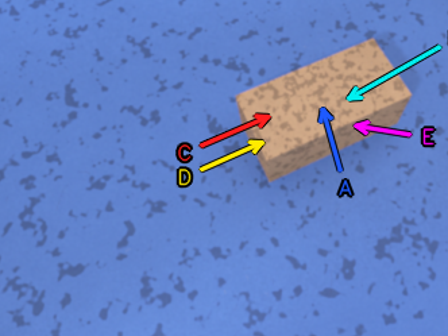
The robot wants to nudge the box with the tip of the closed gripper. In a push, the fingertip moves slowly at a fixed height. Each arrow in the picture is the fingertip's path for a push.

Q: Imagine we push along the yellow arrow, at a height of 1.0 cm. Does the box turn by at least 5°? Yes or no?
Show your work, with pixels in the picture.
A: The push goes from (201, 169) to (262, 142).
In the picture, it goes mostly right.
The center of mass is at (321, 110). Projected to the push's height, it's at (320, 116).
The push's line passes through the center of mass.
Pushing right, through the center of mass, slides it with almost no turn.
Answer: No
